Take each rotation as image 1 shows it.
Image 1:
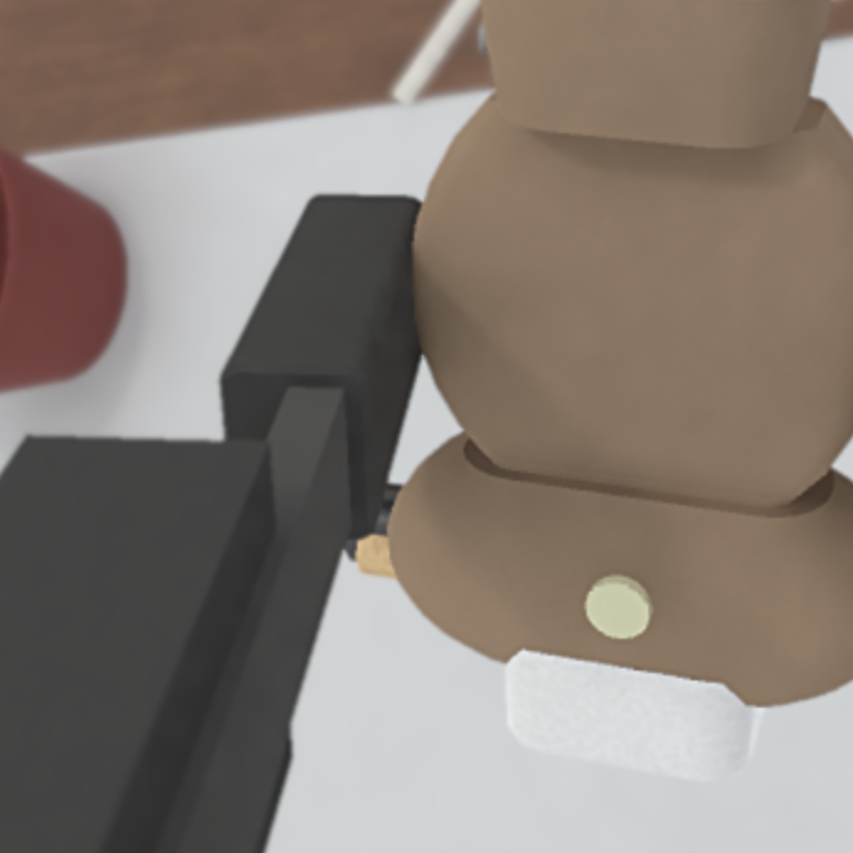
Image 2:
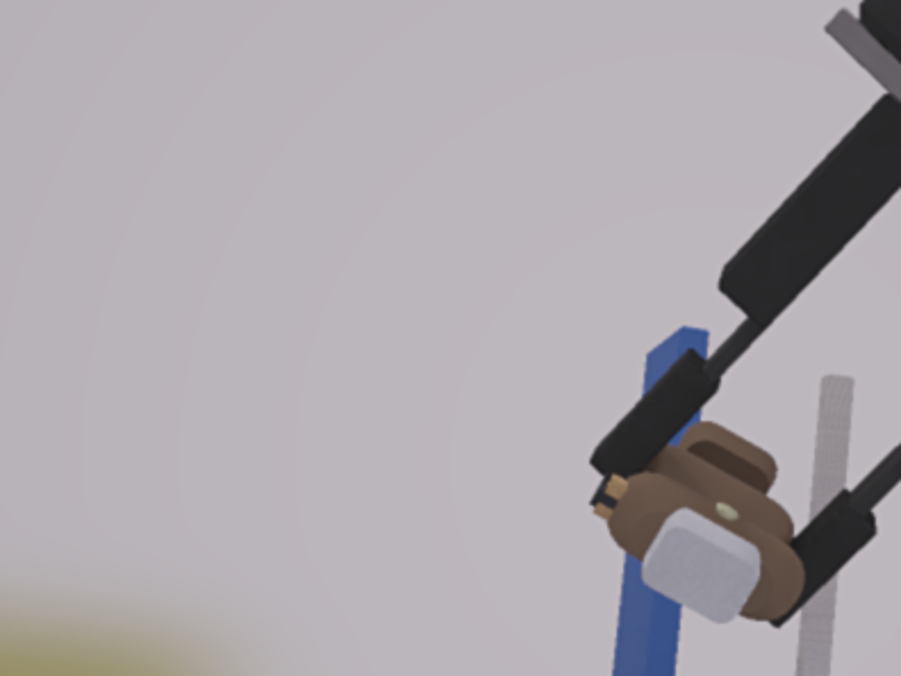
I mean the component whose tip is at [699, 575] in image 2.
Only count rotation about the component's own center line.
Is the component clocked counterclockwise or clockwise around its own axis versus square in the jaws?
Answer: clockwise
